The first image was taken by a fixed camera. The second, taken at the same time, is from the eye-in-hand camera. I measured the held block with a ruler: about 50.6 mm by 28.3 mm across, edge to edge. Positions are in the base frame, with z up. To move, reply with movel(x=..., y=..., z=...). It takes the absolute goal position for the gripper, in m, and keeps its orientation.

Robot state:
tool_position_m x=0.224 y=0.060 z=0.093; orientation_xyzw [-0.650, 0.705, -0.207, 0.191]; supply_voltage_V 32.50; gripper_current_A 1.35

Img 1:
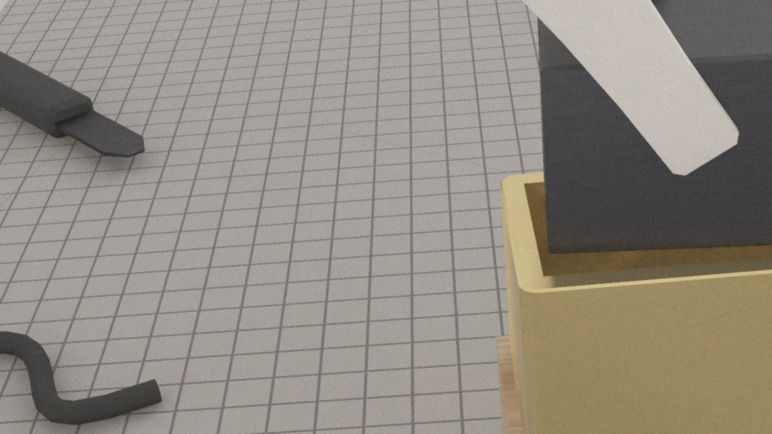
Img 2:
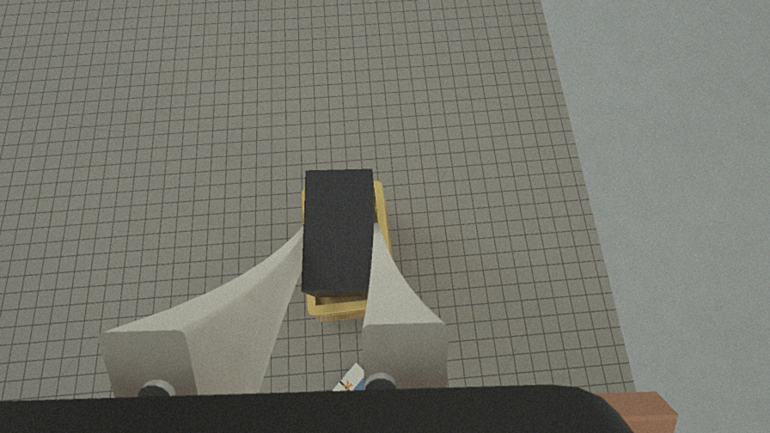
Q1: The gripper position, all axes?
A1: x=0.224 y=0.060 z=0.093
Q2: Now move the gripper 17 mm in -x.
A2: movel(x=0.207, y=0.060, z=0.093)
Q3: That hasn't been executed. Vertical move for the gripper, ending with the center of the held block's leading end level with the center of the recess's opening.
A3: movel(x=0.224, y=0.060, z=0.092)
